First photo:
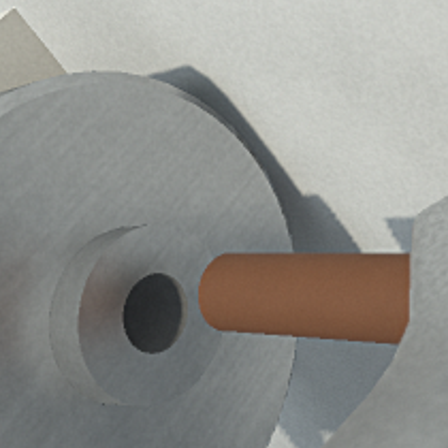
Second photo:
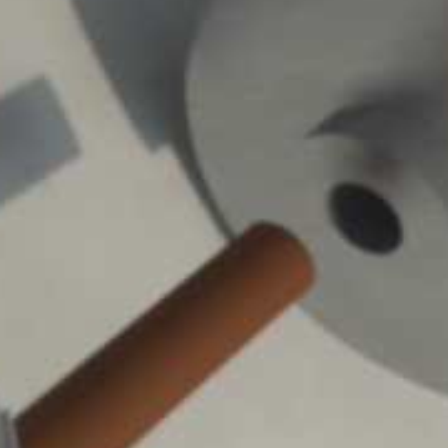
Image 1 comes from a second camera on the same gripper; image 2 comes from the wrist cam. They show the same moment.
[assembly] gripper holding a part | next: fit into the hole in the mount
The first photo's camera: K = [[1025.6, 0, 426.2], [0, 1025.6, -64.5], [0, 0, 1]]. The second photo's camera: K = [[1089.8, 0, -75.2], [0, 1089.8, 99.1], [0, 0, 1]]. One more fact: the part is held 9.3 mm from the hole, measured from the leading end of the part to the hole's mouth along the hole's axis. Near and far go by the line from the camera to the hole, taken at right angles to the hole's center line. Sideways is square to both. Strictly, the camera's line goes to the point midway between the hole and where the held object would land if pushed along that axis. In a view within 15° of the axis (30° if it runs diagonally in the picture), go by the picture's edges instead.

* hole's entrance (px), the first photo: (156,312)
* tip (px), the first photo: (228,291)
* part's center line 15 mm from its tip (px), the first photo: (312,294)
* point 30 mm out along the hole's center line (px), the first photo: (318,310)
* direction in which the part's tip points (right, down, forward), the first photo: [-0.75, 0.19, 0.63]
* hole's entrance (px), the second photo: (362,218)
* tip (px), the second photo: (279,257)
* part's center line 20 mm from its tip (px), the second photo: (161,357)
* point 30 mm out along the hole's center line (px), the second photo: (193,382)
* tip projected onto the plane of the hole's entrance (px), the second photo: (327,212)
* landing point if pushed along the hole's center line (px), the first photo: (183,293)
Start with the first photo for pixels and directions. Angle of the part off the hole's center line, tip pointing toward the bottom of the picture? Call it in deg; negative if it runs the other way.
-2.5
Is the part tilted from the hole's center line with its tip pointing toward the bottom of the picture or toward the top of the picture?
up
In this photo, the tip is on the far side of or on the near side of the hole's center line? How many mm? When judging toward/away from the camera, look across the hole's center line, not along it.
far side, 4 mm
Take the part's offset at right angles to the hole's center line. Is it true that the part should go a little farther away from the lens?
No
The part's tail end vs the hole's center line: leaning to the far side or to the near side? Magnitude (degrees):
far side, 1.2 deg
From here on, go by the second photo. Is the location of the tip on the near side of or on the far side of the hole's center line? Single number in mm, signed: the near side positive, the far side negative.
-3
